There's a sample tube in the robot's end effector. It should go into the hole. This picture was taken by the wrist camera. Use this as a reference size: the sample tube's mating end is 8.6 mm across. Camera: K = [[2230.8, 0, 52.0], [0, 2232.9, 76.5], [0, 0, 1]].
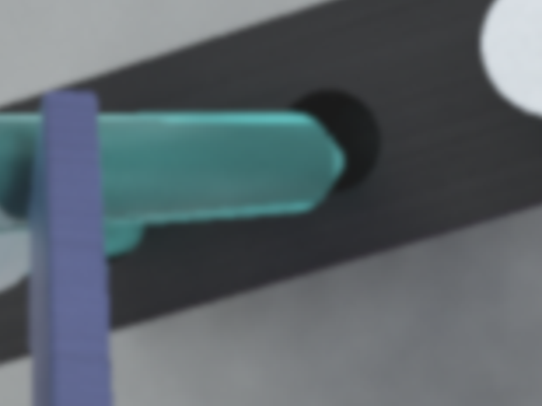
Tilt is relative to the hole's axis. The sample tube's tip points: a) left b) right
b
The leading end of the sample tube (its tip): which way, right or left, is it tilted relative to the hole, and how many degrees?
Right, 20°
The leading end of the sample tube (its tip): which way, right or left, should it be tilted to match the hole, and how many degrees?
Left, 20°
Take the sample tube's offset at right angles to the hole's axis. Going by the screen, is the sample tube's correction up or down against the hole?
The correction is up on the screen.
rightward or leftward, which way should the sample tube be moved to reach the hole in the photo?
leftward
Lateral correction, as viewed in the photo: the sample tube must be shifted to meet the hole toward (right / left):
Left
